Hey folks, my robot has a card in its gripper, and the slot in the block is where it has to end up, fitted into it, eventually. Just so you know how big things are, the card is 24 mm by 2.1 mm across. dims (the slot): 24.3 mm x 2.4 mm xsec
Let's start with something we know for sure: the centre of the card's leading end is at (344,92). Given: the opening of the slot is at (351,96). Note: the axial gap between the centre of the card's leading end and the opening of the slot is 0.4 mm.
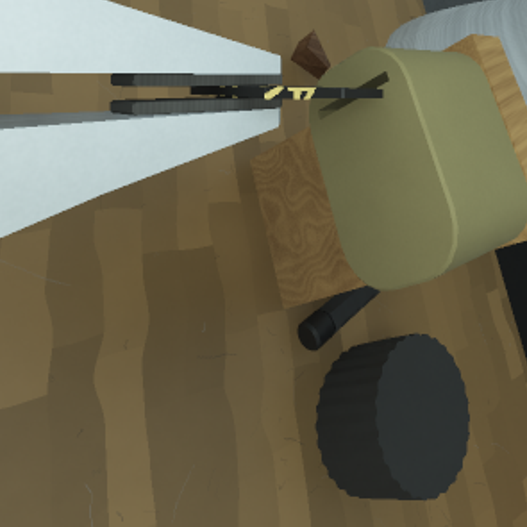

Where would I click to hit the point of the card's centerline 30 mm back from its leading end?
(234,91)
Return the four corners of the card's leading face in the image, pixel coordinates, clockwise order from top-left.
(309,86), (383,89), (383,98), (309,95)
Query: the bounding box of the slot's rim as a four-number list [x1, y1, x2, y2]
[317, 70, 389, 120]
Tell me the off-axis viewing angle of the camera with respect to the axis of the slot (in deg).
45 degrees
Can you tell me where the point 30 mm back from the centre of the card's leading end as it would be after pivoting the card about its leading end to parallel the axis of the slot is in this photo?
(232,95)
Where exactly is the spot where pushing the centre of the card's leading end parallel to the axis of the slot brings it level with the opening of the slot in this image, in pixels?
(345,92)
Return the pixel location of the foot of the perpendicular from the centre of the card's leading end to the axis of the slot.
(350,96)
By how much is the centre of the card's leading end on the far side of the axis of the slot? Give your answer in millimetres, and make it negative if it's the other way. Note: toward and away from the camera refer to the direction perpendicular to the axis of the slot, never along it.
+2
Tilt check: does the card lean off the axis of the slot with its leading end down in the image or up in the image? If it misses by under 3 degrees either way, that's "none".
none
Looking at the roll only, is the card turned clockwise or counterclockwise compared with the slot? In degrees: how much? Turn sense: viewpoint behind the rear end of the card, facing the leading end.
Clockwise, 24 degrees
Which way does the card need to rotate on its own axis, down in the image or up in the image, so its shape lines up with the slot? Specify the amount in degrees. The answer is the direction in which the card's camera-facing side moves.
Up, 24 degrees
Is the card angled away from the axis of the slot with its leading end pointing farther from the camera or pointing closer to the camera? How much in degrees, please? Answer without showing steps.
Farther, 1 degree
